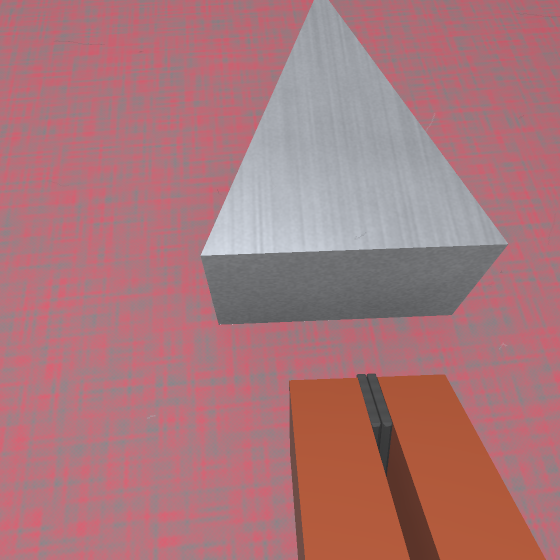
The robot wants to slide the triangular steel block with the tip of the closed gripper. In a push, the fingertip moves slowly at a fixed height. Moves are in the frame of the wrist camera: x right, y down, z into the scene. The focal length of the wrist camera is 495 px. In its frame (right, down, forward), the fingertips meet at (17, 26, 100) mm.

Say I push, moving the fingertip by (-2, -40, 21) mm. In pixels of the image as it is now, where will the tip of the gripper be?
(338, 225)

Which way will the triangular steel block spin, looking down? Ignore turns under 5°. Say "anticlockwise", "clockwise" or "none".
none

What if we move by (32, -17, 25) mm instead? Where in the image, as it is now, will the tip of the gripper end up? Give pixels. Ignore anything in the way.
(470, 315)

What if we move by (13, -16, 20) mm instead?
(404, 321)

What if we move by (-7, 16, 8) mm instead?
(324, 473)
